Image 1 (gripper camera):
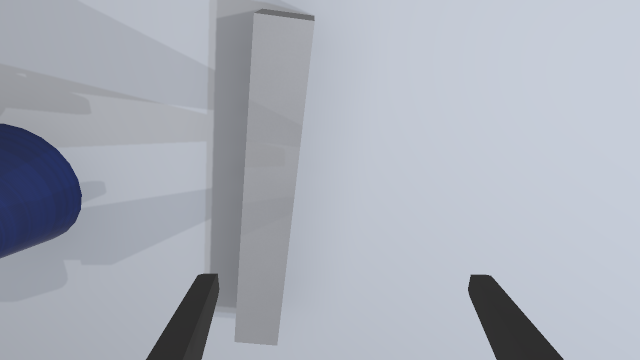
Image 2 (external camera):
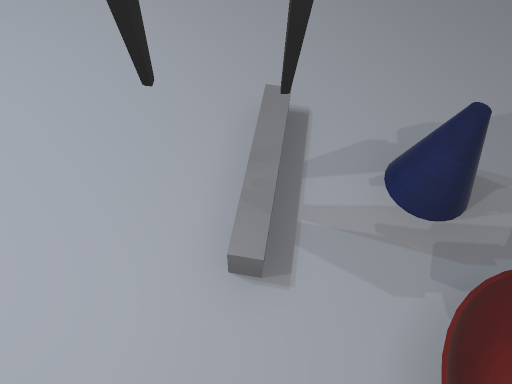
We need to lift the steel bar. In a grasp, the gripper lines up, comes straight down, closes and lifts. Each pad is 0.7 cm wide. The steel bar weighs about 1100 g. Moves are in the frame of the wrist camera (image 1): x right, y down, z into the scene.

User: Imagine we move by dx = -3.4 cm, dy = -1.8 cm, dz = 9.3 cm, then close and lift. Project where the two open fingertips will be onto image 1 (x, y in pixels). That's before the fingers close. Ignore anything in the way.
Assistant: [196, 202] and [341, 203]

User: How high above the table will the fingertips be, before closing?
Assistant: 2.4 cm

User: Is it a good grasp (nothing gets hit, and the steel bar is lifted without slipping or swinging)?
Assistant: Yes.
